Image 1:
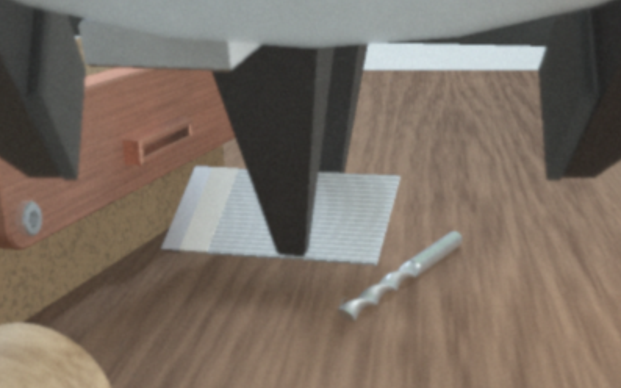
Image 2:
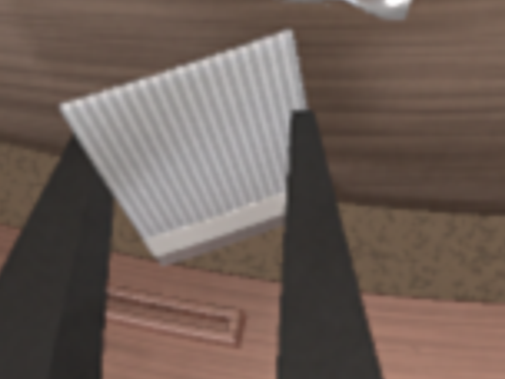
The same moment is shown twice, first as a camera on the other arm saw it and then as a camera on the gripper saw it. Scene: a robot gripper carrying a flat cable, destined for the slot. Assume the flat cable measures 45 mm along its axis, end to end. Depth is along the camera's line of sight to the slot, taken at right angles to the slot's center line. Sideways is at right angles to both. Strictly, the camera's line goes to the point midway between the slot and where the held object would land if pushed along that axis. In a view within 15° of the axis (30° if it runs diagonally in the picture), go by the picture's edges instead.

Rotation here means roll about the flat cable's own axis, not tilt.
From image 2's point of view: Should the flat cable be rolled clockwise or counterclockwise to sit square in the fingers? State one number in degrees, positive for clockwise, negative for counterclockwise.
22

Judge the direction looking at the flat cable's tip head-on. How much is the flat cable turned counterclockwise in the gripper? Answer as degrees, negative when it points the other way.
-22

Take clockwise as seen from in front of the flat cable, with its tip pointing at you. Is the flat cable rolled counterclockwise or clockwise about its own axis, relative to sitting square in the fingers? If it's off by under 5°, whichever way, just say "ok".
clockwise

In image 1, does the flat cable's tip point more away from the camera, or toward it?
away

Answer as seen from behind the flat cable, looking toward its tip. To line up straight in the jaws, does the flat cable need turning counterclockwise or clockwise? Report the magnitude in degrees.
clockwise, 22°
